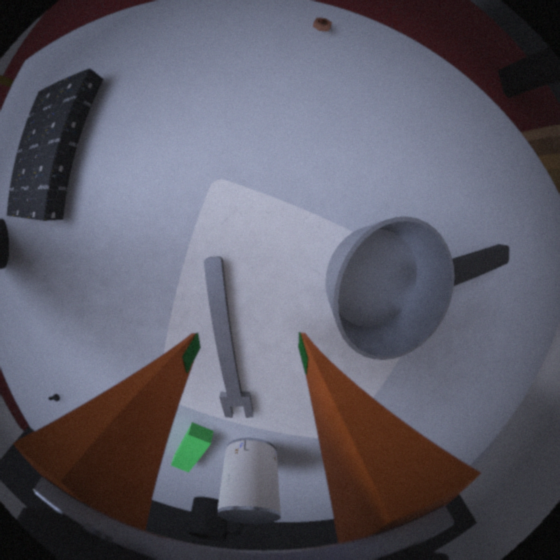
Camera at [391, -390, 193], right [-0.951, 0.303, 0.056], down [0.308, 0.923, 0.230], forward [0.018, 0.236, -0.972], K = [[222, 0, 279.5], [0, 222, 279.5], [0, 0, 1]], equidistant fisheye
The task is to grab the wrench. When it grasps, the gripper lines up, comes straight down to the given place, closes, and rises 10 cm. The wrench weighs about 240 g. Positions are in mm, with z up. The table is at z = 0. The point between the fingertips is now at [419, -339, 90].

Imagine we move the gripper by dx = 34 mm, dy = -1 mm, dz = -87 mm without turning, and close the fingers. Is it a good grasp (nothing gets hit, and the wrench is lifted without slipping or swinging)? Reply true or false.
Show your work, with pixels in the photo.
Open fingertips: [193, 303] and [248, 303]
Their height above the table: 3 mm
Way in: clear.
The fingers overlap it by 7 mm from their tips.
Width at the pads: 15 mm
Once gripped, the pads press on it head-on.
Weight: about 240 g
Center of mass: [227, 359], 59 mm horizontally from the middle of where it's gripped
The pads can hold that.
Answer: true

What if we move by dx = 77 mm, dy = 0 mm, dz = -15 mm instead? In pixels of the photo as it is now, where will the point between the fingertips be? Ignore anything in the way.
[148, 355]

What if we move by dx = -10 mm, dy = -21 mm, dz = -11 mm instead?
[253, 293]

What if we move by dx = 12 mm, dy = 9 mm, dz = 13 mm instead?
[231, 373]

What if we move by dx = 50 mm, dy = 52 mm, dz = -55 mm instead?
[221, 373]
